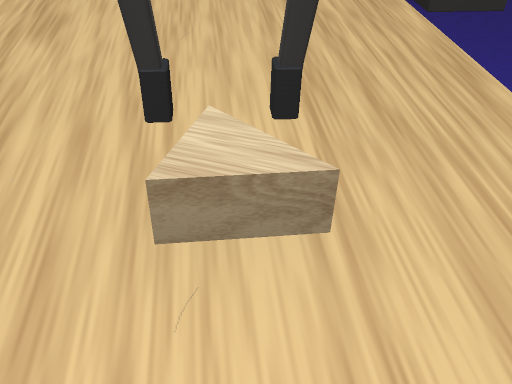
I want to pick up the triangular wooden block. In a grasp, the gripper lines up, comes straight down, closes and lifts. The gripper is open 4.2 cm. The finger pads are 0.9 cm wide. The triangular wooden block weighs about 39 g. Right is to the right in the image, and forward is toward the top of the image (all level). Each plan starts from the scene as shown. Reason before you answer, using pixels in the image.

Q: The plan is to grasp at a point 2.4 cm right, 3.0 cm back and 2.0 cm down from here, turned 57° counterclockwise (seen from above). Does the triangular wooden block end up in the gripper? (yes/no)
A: Open fingertips: [253, 224] and [297, 168]
Their height above the table: 1.6 cm
Way in: clear.
The fingers overlap it by 1.6 cm from their tips.
Width at the pads: 2.5 cm
Once gripped, the pads press on it about 25° from head-on.
Weight: about 39 g
Center of mass: [231, 180], 2.1 cm horizontally from the middle of where it's gripped
The pads can hold that.
Answer: yes

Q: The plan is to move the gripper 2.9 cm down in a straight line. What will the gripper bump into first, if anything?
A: Path of the gripper's tip: [222, 114] to [223, 169]
Height above the table: 3.5 cm to 0.6 cm
Nothing is in the way.
Answer: Nothing
